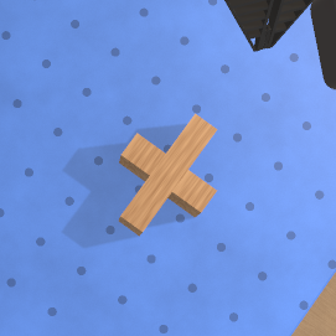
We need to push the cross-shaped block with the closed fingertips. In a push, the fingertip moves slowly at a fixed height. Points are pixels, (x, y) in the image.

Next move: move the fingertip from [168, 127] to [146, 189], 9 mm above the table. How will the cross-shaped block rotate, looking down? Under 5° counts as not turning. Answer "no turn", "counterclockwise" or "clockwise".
counterclockwise

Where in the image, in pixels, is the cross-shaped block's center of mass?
[166, 176]

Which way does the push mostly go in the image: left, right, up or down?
down
